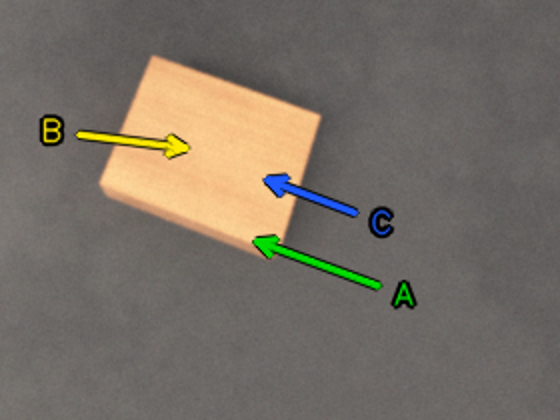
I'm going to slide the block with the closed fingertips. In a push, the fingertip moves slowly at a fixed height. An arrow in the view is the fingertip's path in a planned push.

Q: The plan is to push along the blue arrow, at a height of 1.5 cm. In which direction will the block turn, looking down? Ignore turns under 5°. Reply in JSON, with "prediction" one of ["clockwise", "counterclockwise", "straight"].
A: {"prediction": "straight"}
